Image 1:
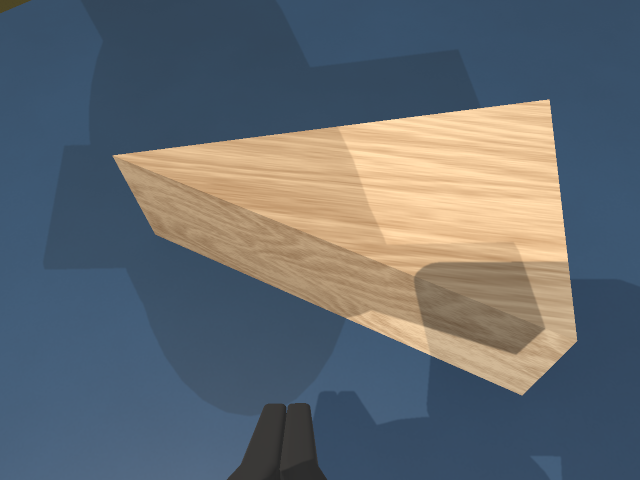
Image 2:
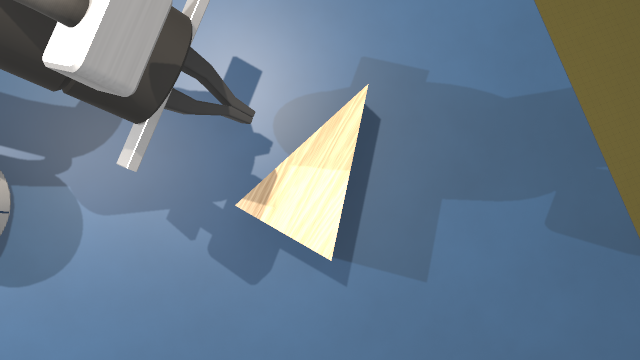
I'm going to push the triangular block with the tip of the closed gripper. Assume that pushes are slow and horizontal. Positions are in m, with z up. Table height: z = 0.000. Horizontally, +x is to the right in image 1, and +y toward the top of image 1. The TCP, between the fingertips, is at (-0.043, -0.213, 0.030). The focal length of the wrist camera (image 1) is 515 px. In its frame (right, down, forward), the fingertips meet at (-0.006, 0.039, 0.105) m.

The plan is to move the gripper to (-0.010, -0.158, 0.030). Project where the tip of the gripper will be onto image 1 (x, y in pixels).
(422, 211)

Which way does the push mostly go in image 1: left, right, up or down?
up

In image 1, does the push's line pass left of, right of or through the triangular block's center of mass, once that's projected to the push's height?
Right of it

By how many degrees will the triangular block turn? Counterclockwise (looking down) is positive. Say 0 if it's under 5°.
23

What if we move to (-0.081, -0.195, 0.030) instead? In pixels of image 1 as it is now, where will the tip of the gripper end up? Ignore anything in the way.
(124, 348)

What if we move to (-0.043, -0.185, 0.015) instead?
(296, 331)
